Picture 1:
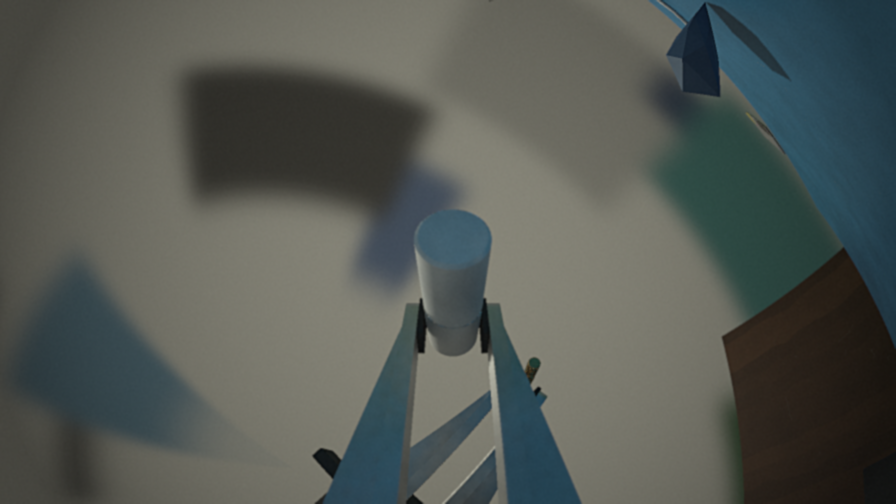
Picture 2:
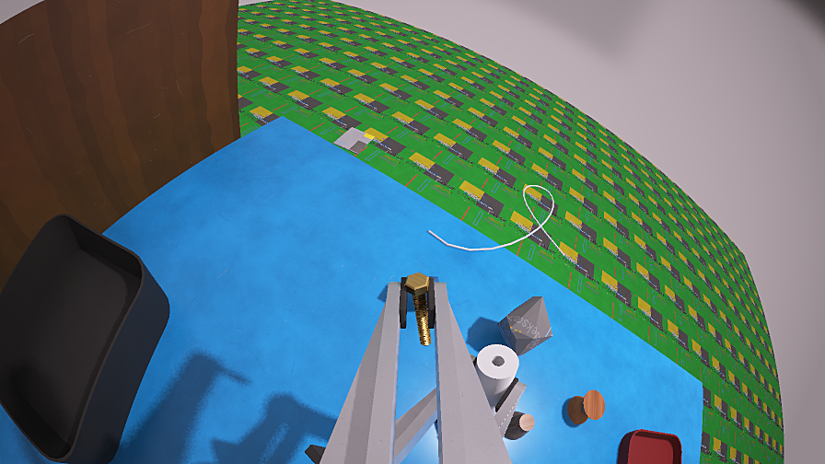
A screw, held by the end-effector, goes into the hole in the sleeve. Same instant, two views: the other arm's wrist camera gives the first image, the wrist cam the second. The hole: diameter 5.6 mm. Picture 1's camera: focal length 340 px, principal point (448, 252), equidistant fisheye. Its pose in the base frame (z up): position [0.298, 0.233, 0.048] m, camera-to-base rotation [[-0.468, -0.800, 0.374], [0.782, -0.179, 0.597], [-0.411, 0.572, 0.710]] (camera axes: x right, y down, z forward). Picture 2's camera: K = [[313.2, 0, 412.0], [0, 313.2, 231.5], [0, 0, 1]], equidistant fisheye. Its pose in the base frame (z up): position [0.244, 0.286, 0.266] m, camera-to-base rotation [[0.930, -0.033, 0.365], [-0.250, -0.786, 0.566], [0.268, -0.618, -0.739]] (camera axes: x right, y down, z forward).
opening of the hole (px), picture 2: (498, 360)
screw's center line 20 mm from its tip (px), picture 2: (421, 312)
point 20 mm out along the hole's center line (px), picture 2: (506, 330)
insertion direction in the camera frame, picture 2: [0.03, 0.85, 0.52]
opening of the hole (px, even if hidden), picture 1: (453, 333)
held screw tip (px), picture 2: (425, 341)

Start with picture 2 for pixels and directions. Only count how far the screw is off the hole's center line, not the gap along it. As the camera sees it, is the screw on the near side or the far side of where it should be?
the far side

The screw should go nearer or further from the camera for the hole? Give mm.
Nearer, 4.4 mm.
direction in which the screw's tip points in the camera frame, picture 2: [0.11, 0.82, 0.57]
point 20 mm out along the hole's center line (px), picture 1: (452, 352)
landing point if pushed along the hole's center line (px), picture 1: (535, 361)

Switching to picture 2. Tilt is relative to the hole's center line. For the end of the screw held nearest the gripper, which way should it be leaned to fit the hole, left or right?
right

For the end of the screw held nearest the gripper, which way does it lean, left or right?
left
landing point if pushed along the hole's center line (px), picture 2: (425, 344)

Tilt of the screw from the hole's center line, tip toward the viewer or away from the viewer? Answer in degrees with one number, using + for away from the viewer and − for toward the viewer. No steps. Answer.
4
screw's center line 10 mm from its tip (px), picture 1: (530, 372)
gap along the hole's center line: 1.8 mm
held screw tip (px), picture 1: (534, 362)

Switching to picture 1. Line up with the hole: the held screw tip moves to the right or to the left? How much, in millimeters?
32.2 mm left

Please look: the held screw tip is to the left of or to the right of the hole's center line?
right
